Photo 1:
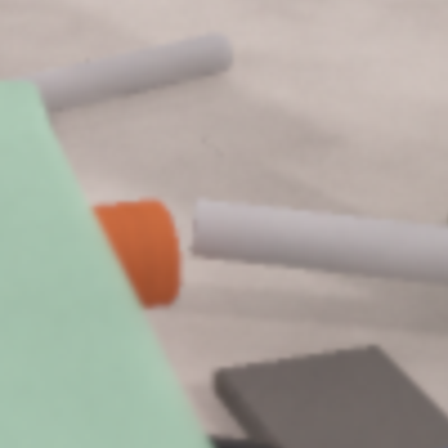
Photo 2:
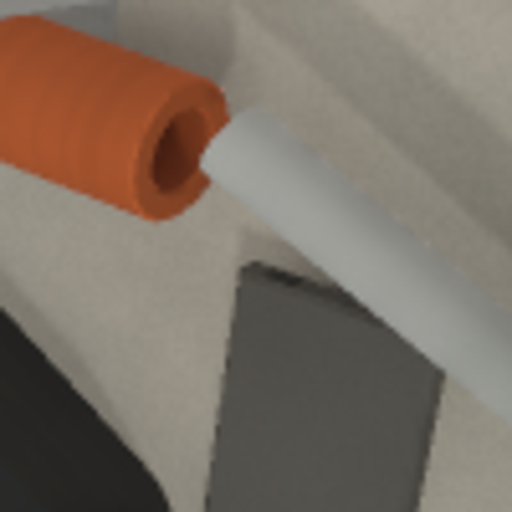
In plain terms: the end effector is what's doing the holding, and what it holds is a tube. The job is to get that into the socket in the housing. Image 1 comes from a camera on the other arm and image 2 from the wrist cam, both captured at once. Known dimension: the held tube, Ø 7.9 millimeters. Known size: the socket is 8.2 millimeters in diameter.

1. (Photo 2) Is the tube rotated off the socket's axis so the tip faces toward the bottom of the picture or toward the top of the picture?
up

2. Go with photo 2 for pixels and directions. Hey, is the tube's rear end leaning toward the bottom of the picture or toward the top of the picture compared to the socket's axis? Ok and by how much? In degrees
down, 18.6°

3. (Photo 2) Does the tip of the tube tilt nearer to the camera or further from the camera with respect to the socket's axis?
nearer

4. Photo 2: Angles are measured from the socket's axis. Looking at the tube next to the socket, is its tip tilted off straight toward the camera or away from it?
Its tip is tilted off toward the camera.

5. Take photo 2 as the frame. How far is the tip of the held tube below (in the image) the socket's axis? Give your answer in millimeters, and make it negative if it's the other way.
-2.7

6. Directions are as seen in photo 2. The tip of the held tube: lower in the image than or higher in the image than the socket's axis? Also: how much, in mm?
higher, 2.7 mm

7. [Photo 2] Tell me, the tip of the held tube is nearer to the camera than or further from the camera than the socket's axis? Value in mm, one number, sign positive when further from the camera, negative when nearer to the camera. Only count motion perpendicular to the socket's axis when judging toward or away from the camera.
-2.5

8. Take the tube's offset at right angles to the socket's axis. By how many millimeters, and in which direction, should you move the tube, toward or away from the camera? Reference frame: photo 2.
2.5 mm away from the camera
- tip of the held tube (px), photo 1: [193, 228]
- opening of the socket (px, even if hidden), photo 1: [163, 251]
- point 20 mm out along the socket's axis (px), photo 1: [302, 236]
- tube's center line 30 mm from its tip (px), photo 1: [418, 253]
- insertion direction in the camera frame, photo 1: [-0.97, 0.08, -0.21]
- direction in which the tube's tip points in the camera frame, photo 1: [-0.99, -0.10, 0.13]
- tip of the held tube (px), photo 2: [232, 138]
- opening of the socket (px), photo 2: [184, 151]
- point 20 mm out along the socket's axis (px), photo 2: [370, 223]
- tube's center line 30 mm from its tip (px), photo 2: [484, 347]
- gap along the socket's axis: 5.5 mm
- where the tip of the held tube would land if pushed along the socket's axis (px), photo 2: [181, 119]
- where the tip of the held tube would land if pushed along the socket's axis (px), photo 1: [155, 232]

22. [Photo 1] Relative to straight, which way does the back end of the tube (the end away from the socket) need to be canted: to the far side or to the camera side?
Far side

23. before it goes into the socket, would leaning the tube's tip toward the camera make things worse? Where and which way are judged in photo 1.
no
